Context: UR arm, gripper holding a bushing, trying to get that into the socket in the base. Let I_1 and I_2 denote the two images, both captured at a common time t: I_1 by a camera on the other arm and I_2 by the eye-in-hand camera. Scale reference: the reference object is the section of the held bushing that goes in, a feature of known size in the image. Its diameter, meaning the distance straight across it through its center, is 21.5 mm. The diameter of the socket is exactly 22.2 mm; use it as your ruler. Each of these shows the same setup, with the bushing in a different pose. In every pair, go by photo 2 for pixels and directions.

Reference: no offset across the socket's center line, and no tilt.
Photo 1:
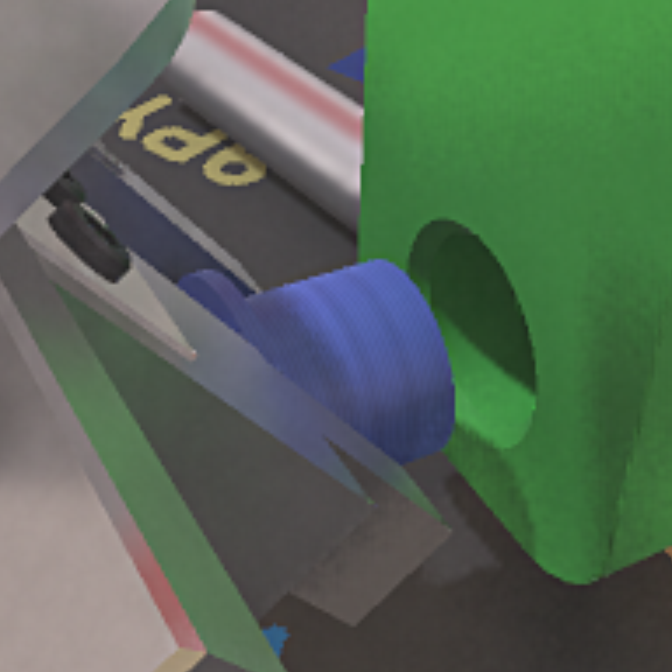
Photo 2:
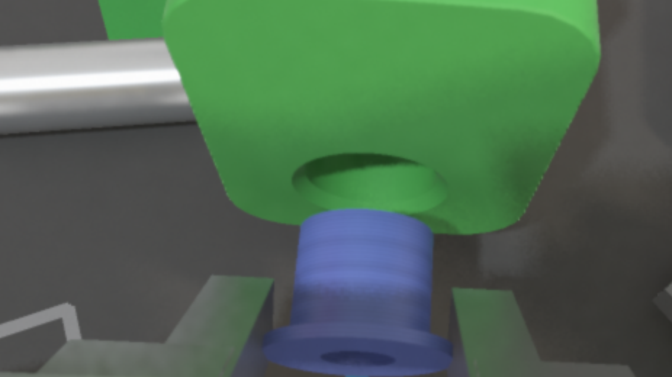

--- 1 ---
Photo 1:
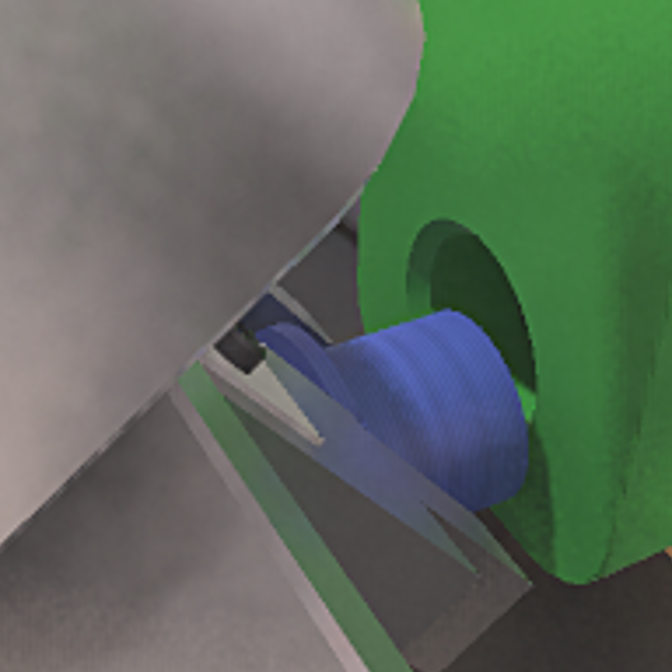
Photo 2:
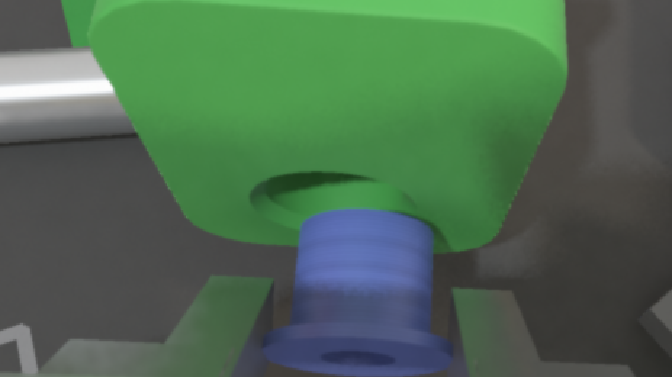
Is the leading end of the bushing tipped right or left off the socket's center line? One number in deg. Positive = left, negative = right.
0

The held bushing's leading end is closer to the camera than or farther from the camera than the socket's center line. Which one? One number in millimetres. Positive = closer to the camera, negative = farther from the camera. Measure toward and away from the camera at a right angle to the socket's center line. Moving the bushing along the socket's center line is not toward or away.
-4.7

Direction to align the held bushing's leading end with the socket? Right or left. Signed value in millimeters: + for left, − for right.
5.7

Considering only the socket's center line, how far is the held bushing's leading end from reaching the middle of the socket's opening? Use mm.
2.4 mm

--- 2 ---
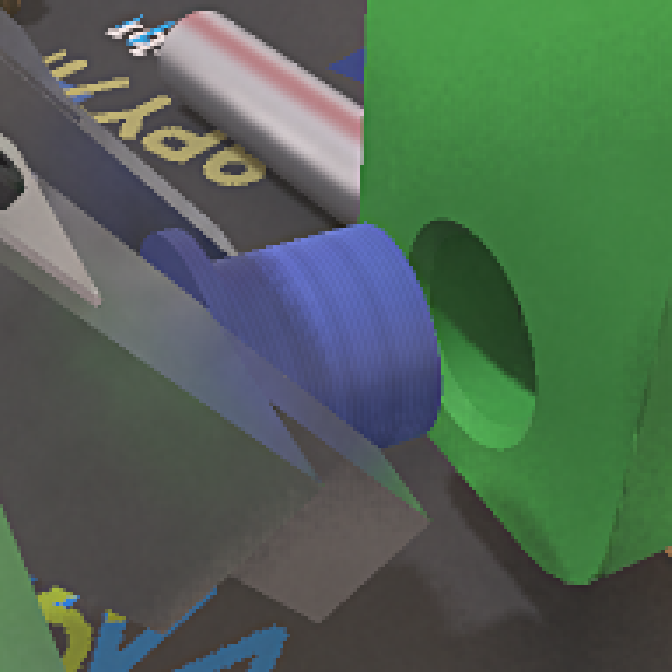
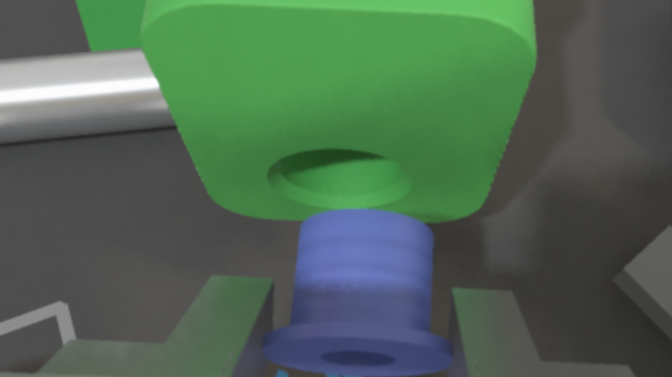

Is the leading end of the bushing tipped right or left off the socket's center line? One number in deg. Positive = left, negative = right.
-2

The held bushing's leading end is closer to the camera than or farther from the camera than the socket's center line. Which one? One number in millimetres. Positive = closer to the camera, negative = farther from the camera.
9.2

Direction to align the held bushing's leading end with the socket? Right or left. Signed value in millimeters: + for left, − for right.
4.9

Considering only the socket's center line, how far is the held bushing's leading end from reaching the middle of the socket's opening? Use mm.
13.4 mm

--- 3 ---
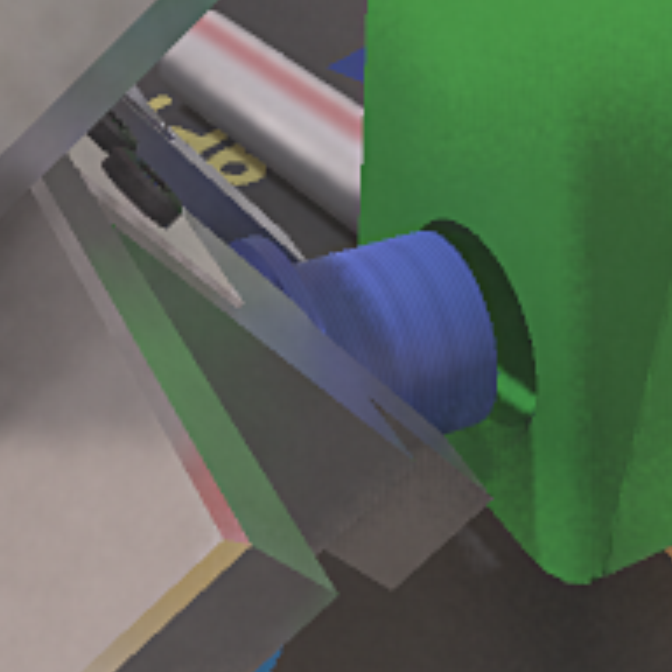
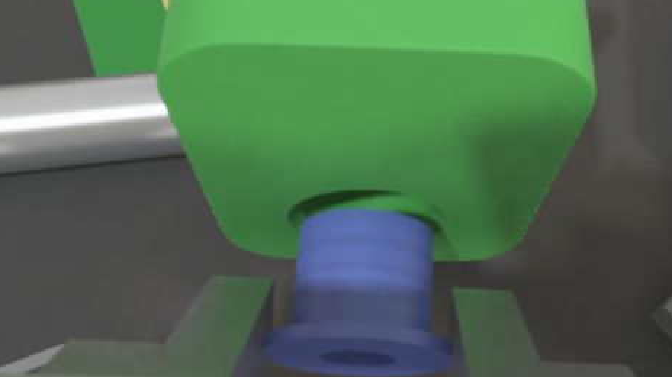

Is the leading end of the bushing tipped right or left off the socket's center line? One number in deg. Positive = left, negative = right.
-2

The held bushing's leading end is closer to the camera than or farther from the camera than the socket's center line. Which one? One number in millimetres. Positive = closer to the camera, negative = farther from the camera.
2.1

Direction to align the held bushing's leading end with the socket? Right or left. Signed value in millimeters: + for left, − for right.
0.0

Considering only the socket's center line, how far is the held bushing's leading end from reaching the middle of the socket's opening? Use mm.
3.0 mm

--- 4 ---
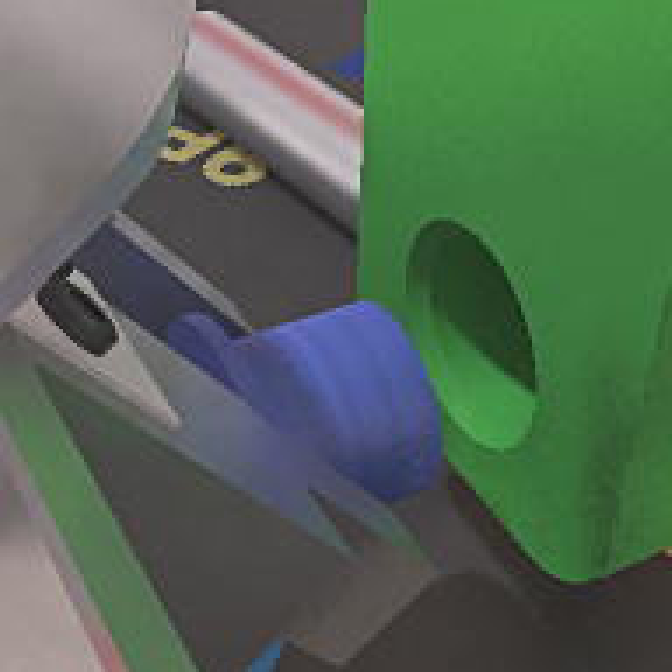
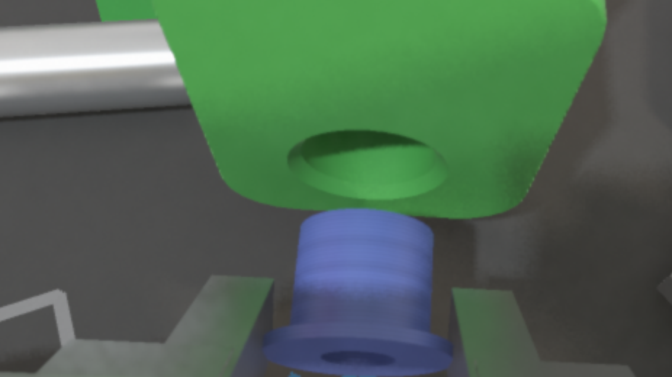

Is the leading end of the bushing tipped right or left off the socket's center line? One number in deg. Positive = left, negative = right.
0

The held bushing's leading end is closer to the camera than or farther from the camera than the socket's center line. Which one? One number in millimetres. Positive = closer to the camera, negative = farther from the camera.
-4.5

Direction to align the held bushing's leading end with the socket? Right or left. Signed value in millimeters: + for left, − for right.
0.6

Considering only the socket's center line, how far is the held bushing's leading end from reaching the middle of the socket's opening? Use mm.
9.8 mm
